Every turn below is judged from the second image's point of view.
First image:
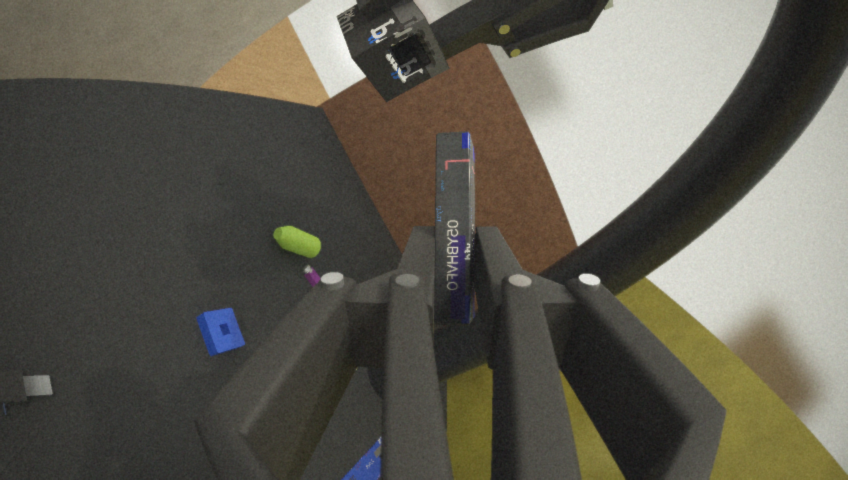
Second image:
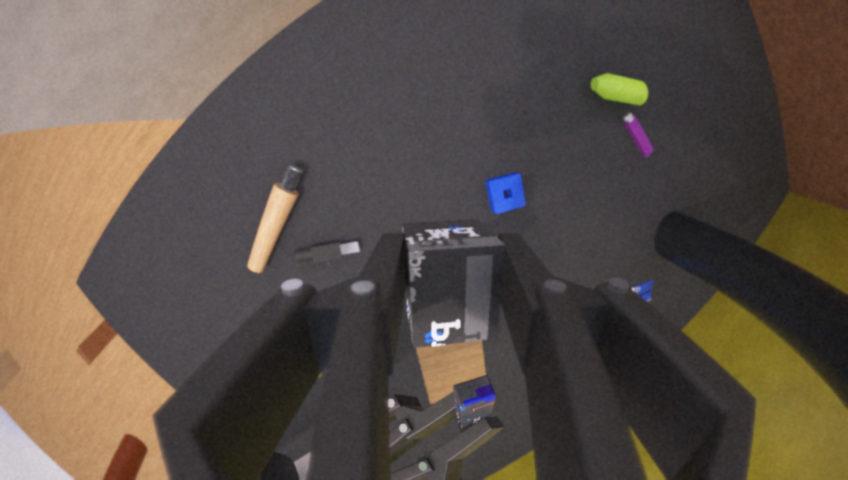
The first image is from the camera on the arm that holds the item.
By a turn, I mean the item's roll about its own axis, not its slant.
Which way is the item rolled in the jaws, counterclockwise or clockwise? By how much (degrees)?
Clockwise, 11°
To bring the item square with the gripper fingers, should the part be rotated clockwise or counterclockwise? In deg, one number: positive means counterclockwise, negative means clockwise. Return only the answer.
11
